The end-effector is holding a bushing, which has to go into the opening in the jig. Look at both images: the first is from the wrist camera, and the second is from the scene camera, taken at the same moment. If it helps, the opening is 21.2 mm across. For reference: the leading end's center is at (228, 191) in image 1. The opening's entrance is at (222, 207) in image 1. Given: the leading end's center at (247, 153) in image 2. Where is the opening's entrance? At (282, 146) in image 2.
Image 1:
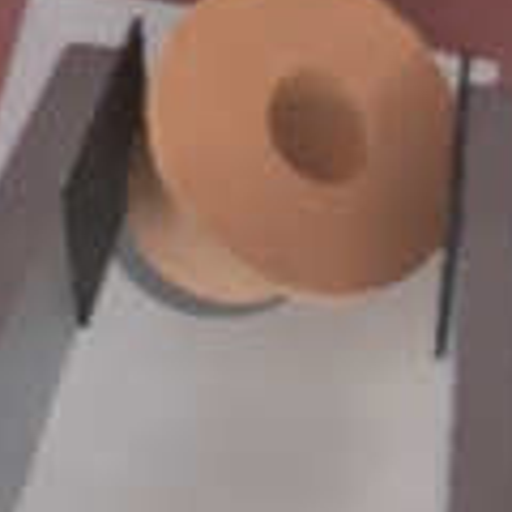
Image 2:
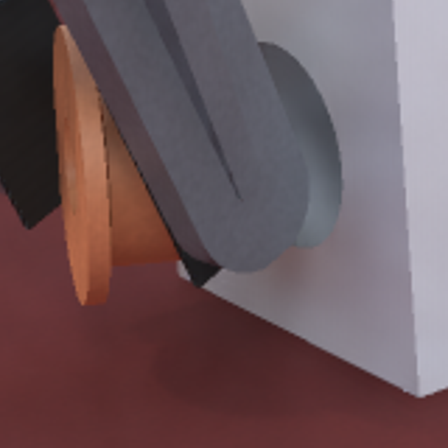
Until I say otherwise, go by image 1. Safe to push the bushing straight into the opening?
Not yet. Swing the bushing's back end 21° left and 4° away from the camera, pivoting on its leading end. Then push it straight in.
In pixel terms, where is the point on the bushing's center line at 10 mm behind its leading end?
(280, 155)
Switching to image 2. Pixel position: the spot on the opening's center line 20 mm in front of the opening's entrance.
(104, 193)
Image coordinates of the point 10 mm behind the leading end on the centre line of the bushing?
(146, 160)
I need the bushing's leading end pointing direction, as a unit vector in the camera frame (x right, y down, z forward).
[0.95, -0.09, 0.30]
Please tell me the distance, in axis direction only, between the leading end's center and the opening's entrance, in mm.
4
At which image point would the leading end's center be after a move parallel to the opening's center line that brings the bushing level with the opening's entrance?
(280, 144)
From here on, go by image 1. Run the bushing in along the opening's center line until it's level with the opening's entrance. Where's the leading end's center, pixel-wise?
(225, 209)
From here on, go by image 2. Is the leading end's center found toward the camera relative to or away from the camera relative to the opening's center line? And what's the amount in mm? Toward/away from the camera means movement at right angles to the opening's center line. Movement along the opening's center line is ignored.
0 mm
